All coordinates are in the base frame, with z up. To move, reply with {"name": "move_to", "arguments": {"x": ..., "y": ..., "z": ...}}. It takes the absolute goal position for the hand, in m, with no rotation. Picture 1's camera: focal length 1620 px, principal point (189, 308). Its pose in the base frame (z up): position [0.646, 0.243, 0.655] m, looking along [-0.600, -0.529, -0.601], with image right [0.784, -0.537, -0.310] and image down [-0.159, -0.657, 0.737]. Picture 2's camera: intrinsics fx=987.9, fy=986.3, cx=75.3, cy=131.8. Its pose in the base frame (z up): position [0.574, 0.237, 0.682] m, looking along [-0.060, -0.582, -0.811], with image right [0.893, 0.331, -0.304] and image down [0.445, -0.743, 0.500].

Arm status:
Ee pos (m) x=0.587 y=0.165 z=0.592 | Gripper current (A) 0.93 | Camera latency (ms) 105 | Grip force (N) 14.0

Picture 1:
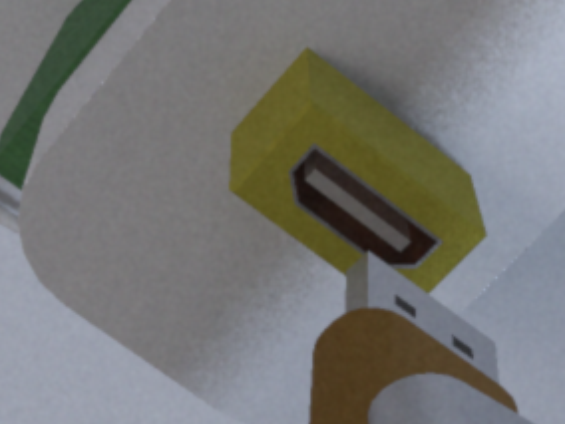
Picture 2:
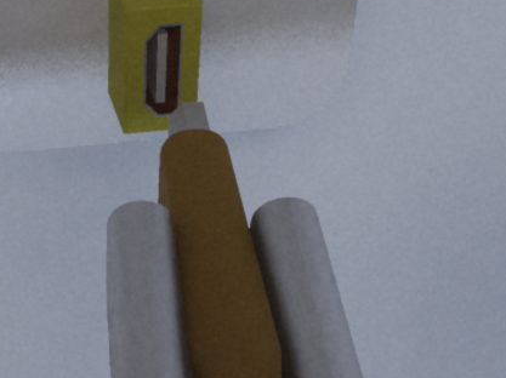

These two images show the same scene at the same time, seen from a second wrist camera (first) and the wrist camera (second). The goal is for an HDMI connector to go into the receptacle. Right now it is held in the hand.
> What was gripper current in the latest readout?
0.93 A
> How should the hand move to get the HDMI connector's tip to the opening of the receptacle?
{"name": "move_to", "arguments": {"x": 0.580, "y": 0.168, "z": 0.581}}
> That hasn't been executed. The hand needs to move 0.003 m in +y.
{"name": "move_to", "arguments": {"x": 0.587, "y": 0.168, "z": 0.592}}
